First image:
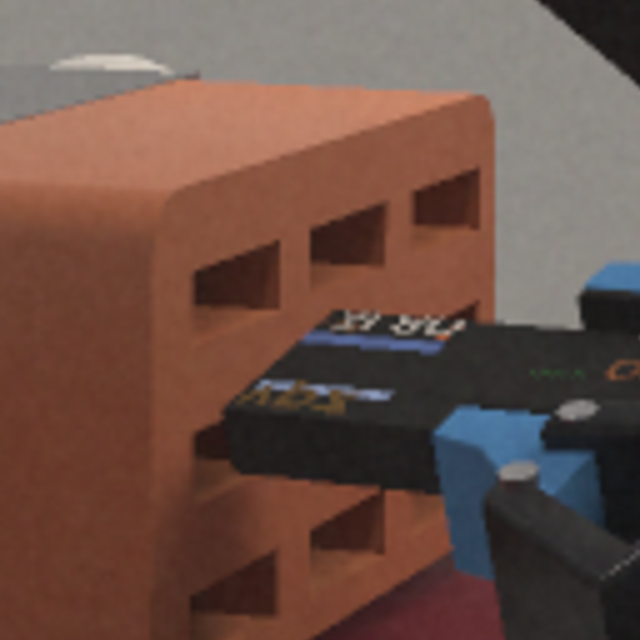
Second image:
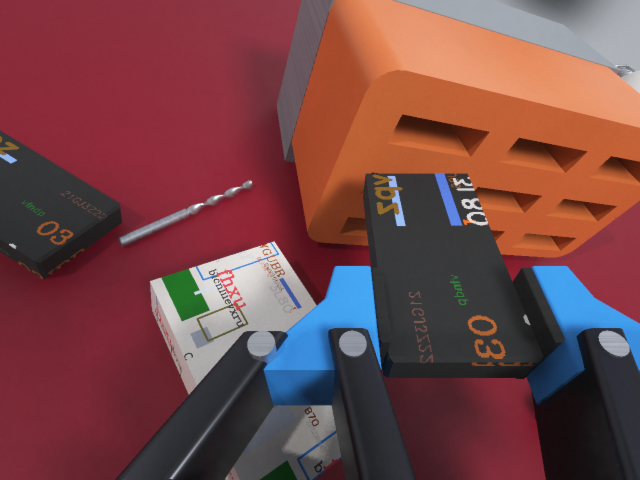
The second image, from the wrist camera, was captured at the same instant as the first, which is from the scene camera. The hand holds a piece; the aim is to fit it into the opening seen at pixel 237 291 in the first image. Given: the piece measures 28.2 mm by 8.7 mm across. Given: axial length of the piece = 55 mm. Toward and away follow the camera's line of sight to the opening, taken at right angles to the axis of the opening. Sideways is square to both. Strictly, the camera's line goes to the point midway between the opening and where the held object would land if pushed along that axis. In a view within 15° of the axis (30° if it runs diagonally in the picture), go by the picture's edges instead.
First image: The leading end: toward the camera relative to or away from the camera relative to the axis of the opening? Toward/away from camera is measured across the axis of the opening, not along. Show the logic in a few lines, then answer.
The first image: leading end at [280, 389], opening at [237, 291]
The second image: leading end at [413, 183], opening at [439, 137]
Let g be the gap along the axis, d the offset away from the first image's camera, and s the offset downward in the first image
s ≈ 11.8 mm
In the first image it looks 6.3 mm out along the axis: 0.92 g + 0.38 d = 6.3
In the second image it looks -12.0 mm across the axis (right is positive): 0.45 d - 0.89 s = -12.0
Solving: g = 8.2 mm, d = -3.3 mm
=> toward
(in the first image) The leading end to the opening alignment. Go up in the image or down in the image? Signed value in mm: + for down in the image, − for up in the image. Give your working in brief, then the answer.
Leading end at [280, 389], opening at [237, 291]
Gap along the axis ≈ 8.2 mm
Pushed straight in, it lands at [220, 384]
Its miss has a component of 94.0 px down in the image
Scale that way ≈ 7.96 px/mm
Offset = 94.0 / 7.96 = 11.8 mm
=> -11.8
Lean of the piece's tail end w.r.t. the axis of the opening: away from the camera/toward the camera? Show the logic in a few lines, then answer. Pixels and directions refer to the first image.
If it were straight, the piece would be seen about 68° from end-on
It's seen about 58° from end-on
Its tail end leans 68 - 58 = 10° toward the camera, so its leading end points away from the camera
=> toward
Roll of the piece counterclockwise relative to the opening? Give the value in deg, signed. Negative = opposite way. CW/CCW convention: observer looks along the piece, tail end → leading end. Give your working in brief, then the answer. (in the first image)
Across its leading end, its midline runs from [275, 363] to [284, 415]
Matched to the opening, that would run from [279, 360] to [280, 417]
So it's rolled about 17° counterclockwise
=> 17
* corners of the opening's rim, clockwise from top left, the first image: [192, 271], [280, 239], [279, 310], [192, 346]
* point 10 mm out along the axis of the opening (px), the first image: [309, 296]
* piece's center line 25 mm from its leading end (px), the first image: [451, 405]
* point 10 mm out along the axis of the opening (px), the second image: [452, 160]
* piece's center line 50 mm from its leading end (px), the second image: [454, 347]
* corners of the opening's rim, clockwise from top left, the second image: [402, 114], [489, 131], [470, 157], [387, 143]
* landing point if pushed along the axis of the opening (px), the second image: [404, 164]
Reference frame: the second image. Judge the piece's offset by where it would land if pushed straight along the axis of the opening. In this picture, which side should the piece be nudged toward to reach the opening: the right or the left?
It should be nudged toward the right.
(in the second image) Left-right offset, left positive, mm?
11.8 mm
